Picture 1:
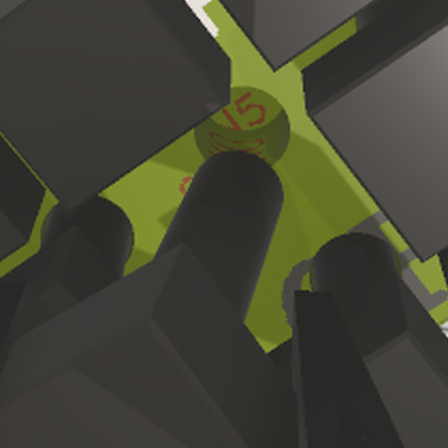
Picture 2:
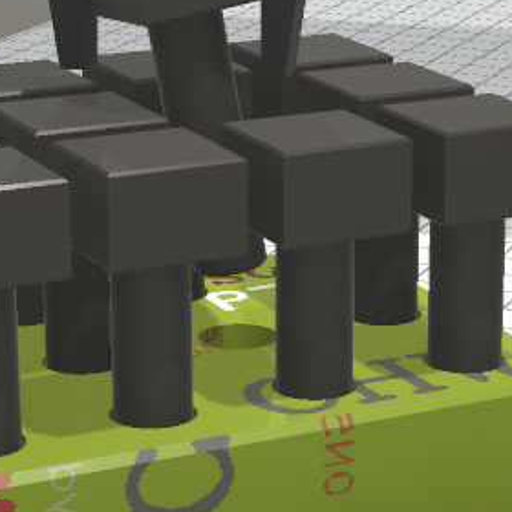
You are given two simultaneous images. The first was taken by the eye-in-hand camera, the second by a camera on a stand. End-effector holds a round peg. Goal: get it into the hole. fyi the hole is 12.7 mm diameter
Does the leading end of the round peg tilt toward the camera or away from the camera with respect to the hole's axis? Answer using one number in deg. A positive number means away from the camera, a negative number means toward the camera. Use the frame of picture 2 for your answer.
-1
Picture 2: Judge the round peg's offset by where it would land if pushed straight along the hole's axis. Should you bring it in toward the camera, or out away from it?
Out away from it
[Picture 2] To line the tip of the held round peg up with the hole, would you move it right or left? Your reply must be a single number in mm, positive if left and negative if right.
-1
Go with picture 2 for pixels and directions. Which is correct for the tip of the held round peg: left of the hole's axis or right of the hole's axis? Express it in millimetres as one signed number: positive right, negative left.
-1
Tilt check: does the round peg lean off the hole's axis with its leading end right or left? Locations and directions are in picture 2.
Right
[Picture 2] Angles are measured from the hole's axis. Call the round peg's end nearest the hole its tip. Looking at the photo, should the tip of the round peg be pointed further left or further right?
It should be pointed further left.
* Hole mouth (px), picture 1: [242, 131]
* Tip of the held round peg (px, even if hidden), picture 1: [238, 191]
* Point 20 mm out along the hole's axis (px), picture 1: [241, 196]
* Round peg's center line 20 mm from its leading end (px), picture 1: [205, 269]
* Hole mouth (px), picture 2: [238, 336]
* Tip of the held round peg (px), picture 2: [231, 266]
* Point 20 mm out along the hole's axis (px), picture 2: [236, 213]
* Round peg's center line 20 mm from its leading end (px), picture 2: [207, 141]
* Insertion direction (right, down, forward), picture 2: [-0.02, 0.94, 0.34]
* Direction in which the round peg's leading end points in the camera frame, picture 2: [0.15, 0.93, 0.32]
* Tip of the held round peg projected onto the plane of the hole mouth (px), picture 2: [232, 342]
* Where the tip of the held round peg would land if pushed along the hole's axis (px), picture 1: [239, 152]
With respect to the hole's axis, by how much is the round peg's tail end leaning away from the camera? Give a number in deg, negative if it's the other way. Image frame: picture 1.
0
